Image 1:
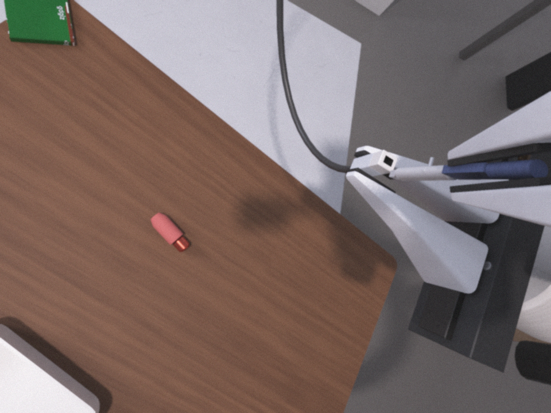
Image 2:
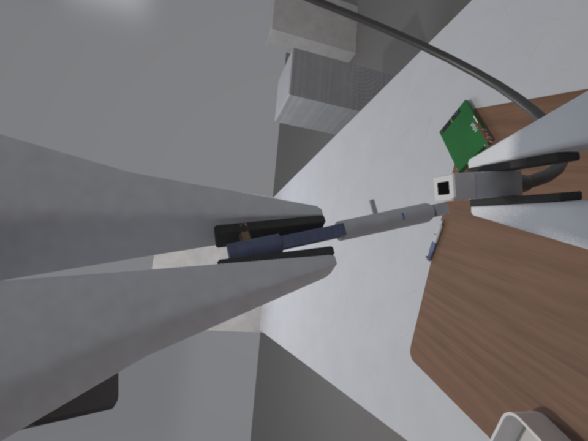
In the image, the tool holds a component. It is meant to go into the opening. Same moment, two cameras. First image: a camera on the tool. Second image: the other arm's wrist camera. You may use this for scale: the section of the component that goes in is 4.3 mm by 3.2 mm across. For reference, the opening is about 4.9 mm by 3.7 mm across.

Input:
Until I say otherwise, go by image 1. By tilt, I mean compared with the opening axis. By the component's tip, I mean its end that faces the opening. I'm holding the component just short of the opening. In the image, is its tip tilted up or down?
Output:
Up
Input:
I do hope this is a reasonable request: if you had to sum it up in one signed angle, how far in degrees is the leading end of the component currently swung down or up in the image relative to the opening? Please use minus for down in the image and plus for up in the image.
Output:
+5°
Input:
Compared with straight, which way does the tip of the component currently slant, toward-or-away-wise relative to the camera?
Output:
Away from the camera
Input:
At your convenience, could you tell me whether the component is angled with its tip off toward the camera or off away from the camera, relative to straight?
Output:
Away
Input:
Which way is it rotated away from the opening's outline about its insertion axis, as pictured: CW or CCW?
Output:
CCW
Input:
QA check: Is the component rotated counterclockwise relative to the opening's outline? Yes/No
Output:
Yes
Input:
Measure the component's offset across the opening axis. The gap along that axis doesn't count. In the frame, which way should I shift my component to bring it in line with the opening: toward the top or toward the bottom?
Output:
top
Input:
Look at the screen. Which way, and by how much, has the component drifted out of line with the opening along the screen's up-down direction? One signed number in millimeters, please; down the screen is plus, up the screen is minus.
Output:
+6.5 mm
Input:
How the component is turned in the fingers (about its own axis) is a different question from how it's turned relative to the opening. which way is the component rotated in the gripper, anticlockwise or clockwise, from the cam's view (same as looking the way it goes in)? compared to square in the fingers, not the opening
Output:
clockwise
